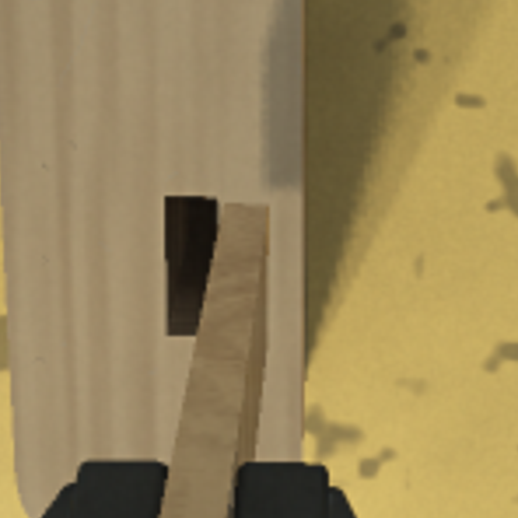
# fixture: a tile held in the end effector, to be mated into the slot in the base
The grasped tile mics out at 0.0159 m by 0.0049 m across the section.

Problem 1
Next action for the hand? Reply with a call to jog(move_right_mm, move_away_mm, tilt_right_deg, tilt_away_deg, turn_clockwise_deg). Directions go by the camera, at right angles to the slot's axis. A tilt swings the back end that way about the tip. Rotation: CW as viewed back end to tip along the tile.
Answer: jog(-6.2, 4.6, 1, 0, 0)
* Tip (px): [246, 271]
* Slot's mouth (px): [192, 266]
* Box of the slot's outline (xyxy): [163, 196, 219, 335]
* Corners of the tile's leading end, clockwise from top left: [224, 202], [268, 203], [268, 339], [224, 338]
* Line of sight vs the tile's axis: 20°
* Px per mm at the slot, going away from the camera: 8.0
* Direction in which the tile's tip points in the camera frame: [0.03, -0.33, 0.94]
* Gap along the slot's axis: 10.9 mm
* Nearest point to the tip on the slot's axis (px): [185, 301]
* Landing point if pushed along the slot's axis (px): [250, 238]
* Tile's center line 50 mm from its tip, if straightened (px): [222, 476]
